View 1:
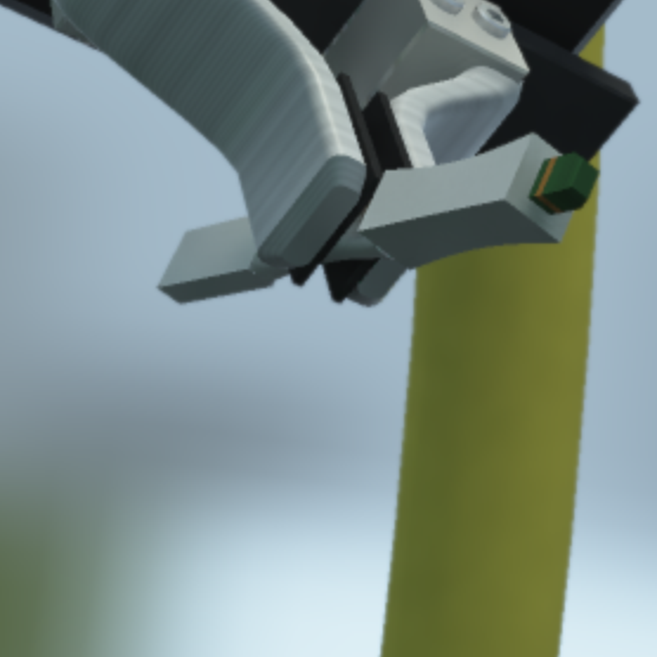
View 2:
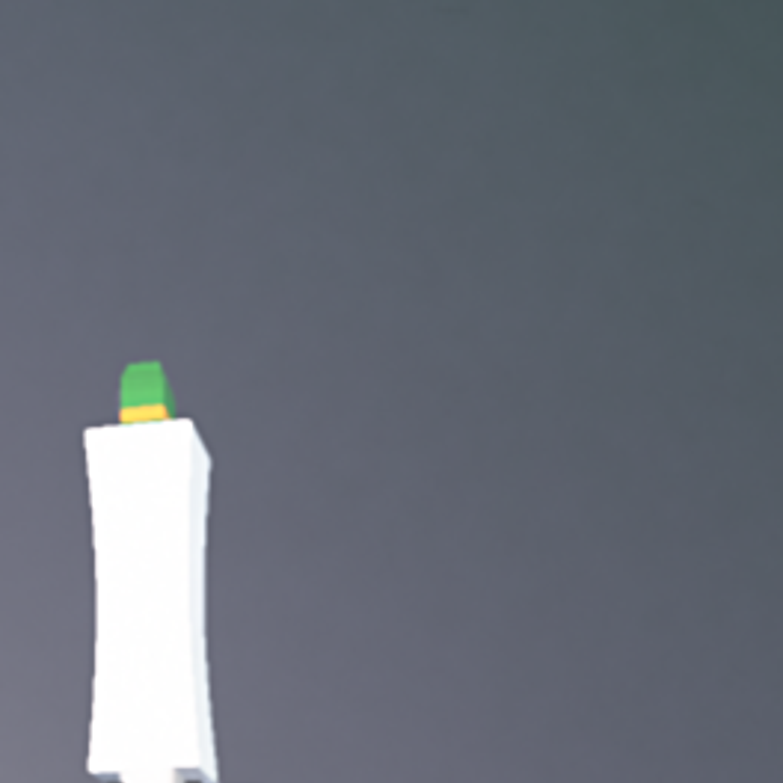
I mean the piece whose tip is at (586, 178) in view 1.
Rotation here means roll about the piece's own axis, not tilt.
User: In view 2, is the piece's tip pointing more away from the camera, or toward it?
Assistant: Away
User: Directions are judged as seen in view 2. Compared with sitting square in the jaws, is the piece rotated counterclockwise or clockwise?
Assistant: Counterclockwise
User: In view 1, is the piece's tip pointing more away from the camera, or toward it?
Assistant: Toward
